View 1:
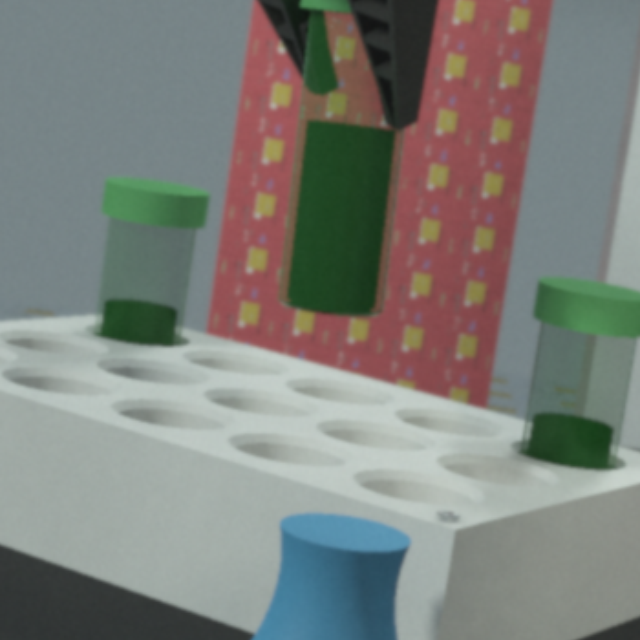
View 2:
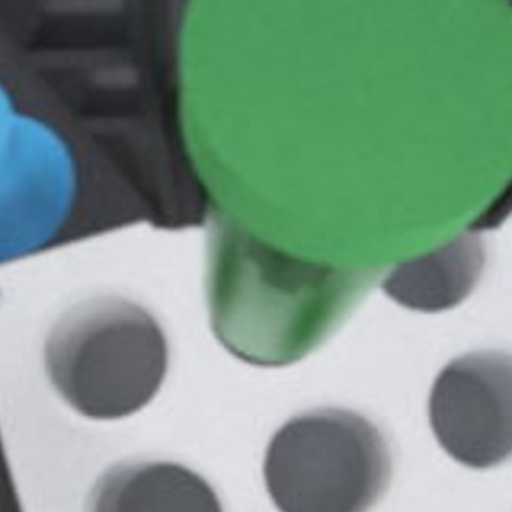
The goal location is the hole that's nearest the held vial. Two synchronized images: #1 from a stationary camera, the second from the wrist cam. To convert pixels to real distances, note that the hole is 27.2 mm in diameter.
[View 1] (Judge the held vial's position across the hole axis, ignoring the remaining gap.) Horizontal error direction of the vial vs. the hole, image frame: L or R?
R
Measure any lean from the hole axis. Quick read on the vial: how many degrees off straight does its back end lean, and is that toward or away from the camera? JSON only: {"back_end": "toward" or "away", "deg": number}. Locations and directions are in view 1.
{"back_end": "away", "deg": 2}
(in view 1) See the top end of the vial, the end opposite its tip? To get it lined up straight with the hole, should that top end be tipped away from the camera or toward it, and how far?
Toward the camera, 2 degrees.
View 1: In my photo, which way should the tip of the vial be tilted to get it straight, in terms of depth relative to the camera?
Away from the camera
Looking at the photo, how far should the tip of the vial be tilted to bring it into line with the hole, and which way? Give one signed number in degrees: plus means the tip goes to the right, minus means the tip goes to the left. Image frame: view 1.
-2°
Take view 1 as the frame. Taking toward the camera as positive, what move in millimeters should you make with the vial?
2.7 mm
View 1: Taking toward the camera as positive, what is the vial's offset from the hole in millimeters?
-2.7 mm
